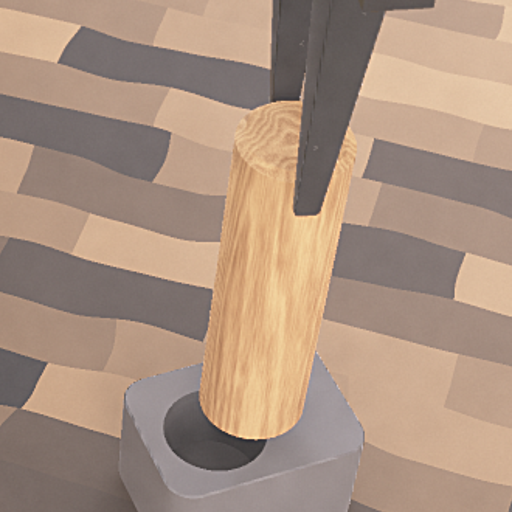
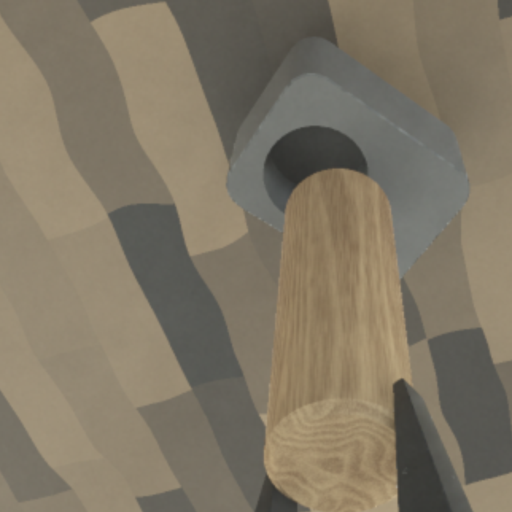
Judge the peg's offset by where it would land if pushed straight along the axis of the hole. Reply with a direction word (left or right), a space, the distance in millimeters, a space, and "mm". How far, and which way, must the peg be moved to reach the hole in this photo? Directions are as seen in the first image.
left 8.7 mm
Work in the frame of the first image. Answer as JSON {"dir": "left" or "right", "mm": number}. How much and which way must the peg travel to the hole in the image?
{"dir": "left", "mm": 8.7}
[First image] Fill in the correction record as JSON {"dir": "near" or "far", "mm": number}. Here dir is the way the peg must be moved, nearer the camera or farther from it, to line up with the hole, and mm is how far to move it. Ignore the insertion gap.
{"dir": "near", "mm": 2.9}
